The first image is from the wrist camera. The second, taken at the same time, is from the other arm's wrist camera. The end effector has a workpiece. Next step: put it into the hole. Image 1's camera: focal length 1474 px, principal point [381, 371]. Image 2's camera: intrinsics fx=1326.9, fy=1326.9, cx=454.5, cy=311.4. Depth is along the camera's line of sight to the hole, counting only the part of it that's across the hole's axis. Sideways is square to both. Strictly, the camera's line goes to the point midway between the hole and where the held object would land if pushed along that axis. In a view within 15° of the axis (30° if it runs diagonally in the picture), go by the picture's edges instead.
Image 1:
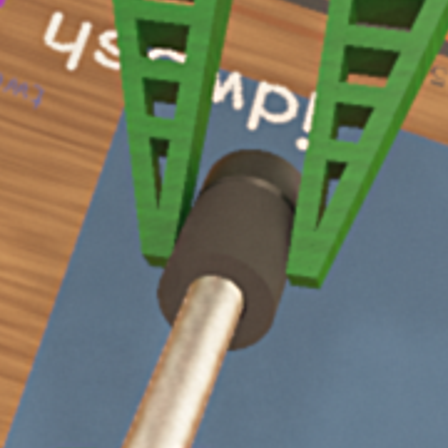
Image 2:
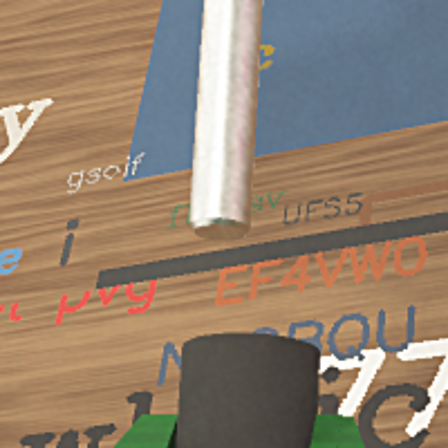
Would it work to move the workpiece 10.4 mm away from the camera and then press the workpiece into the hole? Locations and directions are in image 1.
Yes. It's already straight, so go ahead.
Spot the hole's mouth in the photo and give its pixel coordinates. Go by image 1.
[215, 302]
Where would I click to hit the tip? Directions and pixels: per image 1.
[216, 296]
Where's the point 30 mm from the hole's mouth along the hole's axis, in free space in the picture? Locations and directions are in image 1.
[163, 438]
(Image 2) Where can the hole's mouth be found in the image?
[251, 350]
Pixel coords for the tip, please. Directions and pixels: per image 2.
[219, 232]
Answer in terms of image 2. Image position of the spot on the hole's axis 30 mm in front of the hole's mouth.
[262, 130]
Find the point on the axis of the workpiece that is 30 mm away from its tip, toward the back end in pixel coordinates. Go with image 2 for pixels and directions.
[233, 10]
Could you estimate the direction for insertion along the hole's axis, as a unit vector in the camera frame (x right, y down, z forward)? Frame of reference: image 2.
[-0.01, 0.96, -0.28]
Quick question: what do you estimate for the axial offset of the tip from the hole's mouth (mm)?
12.1 mm
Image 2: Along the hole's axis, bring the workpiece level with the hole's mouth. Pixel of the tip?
[213, 329]
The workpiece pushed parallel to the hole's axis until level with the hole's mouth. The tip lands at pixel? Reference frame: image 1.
[236, 246]
